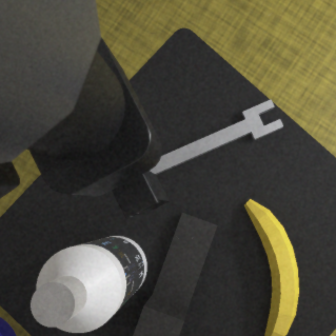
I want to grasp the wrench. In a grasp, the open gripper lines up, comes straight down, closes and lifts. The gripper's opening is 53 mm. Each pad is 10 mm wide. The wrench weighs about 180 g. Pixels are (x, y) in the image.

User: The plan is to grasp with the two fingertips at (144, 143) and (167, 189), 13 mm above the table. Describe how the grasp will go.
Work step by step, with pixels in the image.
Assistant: Way in: clear.
Between the pads: nothing. They close 5 mm short of it.
Answer: The fingers miss it, and close on air.
